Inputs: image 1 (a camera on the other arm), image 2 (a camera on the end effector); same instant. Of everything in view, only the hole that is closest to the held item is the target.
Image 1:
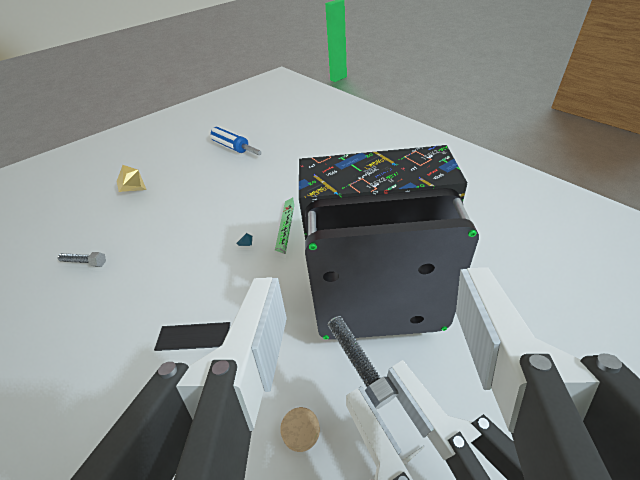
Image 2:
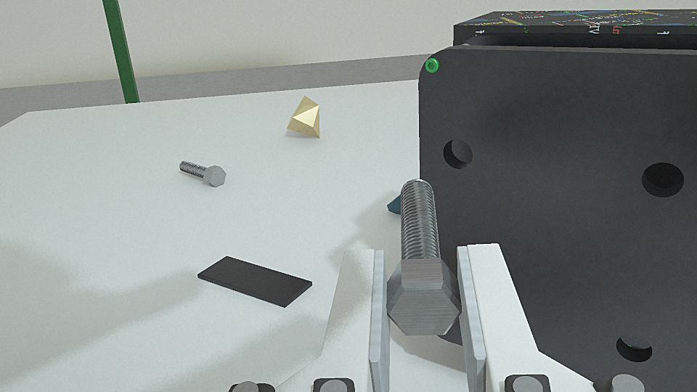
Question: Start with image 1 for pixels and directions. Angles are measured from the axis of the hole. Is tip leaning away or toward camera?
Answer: toward
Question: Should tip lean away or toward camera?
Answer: away
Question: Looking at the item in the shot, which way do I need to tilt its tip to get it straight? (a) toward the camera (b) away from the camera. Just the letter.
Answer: b
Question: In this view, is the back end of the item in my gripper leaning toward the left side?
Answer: No
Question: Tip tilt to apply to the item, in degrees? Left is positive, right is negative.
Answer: -27°
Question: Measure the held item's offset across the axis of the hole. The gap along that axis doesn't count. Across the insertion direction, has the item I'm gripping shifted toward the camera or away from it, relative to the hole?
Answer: It has shifted away from the camera.
